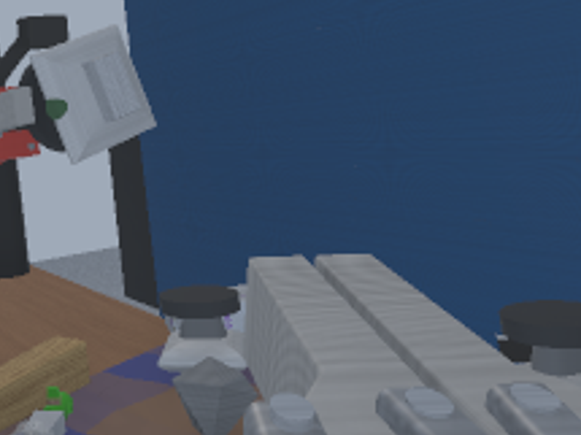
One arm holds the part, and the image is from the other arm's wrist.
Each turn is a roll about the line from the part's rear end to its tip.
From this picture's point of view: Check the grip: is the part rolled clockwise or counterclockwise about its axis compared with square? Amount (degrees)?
15° counterclockwise
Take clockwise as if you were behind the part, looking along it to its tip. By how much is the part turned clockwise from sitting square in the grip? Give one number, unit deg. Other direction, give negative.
+15
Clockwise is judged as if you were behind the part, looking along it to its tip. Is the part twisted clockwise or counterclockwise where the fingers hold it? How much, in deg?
15° clockwise
